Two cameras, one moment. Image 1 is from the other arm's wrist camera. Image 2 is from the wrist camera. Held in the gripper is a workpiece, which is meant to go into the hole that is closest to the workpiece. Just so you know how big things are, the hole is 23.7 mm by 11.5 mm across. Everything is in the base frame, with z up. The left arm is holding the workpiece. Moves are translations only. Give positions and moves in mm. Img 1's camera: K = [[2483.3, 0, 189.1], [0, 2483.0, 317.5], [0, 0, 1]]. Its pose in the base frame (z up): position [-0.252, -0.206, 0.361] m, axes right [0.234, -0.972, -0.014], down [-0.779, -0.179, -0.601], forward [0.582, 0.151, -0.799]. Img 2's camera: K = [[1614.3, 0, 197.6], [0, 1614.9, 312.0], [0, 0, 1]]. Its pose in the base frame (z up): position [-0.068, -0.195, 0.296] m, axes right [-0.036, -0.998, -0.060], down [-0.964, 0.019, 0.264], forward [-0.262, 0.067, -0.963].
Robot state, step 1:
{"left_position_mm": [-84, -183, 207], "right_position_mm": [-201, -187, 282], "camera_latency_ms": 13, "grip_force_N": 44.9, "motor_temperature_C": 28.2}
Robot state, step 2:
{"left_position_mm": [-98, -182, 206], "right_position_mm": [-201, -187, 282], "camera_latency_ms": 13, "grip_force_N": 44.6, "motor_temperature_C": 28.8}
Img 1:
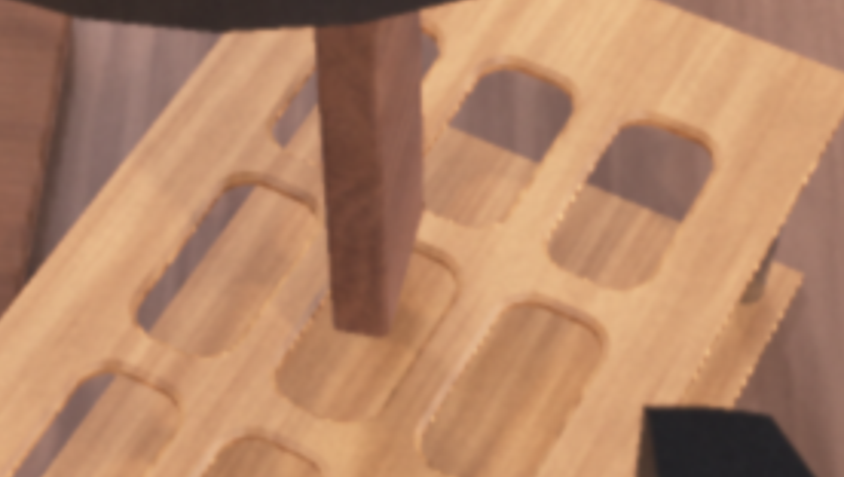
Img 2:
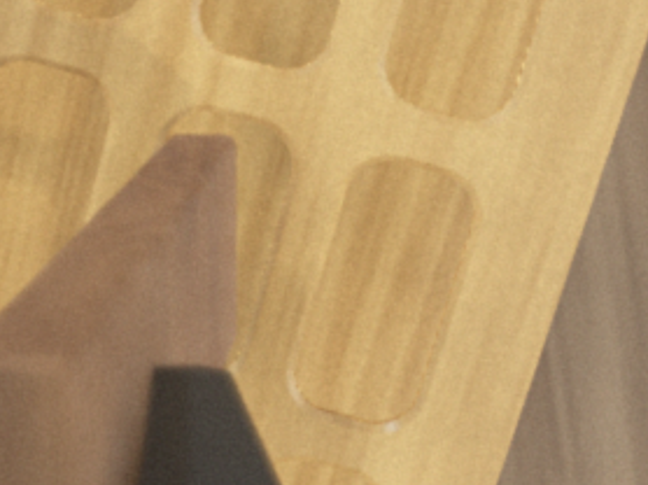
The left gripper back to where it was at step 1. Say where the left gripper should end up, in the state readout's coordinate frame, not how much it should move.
[-84, -183, 207]
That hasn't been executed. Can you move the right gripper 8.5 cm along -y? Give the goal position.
[-201, -272, 282]
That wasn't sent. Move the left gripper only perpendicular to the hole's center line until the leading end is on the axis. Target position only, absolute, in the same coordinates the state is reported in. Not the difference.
[-100, -182, 206]
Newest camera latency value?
13 ms
